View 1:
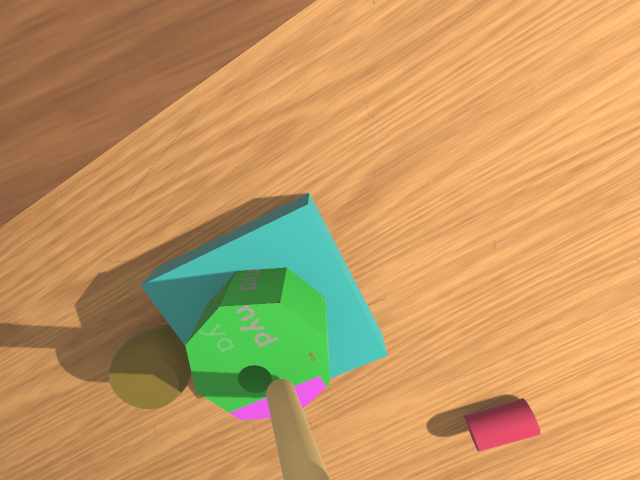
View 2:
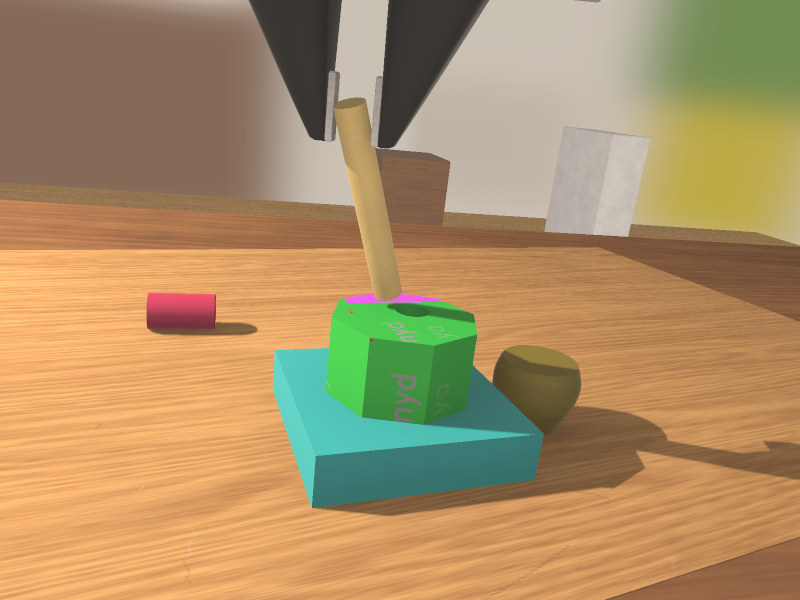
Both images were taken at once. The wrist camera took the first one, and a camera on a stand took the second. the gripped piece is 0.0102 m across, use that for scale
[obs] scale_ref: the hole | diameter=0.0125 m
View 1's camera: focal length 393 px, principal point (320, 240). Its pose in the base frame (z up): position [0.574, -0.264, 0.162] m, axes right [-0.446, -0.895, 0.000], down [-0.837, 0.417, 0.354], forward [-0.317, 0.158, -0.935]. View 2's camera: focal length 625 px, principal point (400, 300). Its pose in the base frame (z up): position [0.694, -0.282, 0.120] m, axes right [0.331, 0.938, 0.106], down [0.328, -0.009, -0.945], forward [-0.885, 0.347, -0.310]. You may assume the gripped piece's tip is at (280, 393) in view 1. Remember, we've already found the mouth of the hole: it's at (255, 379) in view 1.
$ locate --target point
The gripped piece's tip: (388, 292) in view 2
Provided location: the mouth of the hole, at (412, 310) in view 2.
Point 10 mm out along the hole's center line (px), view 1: (250, 399)
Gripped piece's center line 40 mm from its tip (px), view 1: (300, 459)
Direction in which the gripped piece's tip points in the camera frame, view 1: [-0.22, -0.05, 0.97]
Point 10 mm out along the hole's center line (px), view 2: (415, 284)
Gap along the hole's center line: 5 mm
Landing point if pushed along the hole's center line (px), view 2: (386, 305)
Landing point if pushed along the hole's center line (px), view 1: (281, 383)

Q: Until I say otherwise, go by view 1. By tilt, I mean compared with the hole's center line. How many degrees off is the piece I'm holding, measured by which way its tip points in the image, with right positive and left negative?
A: -9°

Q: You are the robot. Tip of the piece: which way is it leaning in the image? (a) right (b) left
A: b

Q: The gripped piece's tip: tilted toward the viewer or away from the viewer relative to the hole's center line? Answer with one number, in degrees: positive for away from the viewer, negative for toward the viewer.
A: 20

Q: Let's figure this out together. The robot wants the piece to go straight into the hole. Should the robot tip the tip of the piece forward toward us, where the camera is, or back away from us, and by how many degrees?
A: Forward toward us, 20 degrees.

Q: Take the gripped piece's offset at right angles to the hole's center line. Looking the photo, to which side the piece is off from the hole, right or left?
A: Right
